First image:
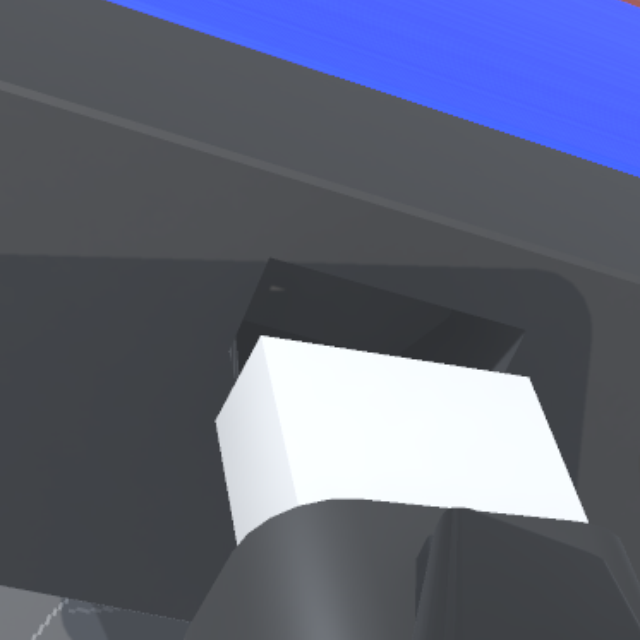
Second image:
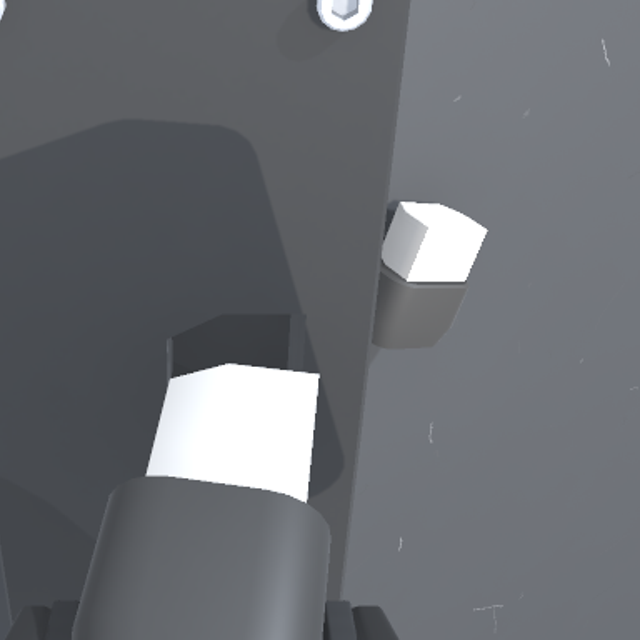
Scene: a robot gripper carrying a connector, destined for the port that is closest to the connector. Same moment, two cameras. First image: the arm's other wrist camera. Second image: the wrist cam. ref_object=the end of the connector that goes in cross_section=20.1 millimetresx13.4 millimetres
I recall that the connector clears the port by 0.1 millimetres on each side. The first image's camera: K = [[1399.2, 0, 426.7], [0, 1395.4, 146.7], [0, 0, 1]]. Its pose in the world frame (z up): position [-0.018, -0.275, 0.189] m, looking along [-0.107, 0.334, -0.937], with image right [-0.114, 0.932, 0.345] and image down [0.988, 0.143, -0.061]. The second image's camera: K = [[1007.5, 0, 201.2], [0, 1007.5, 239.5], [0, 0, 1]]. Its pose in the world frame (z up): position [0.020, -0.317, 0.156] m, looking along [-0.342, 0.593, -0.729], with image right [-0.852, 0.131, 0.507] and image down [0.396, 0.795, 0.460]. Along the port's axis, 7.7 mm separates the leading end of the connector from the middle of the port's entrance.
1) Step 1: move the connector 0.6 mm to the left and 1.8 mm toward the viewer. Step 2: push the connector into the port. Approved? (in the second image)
Not yet. That move goes the wrong way. Tilt the connector's tail end 10.2 deg to the right and 9.1 deg toward the viewer, pivoting on its leading end. Shift the connector 0.6 mm to the left and 1.8 mm away from the viewer. Then push it straight in.
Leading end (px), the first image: (359, 422)
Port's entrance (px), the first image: (366, 370)
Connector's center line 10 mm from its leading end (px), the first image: (392, 541)
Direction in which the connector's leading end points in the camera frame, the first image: [-0.25, -0.61, 0.75]
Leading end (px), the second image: (242, 433)
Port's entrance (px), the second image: (234, 394)
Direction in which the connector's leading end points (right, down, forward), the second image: [0.17, -0.66, 0.73]
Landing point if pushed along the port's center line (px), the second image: (239, 381)
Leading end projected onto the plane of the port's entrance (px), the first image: (346, 358)
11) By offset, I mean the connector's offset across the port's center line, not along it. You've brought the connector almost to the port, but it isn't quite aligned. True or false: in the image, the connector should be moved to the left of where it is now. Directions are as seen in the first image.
False
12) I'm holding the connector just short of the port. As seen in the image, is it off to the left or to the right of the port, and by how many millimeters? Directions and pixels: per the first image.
To the left, 1.3 mm
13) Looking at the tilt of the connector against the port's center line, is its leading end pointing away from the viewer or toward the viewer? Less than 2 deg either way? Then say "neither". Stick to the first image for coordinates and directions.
Toward
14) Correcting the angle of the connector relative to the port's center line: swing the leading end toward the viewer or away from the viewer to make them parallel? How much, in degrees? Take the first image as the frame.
13.3 deg away
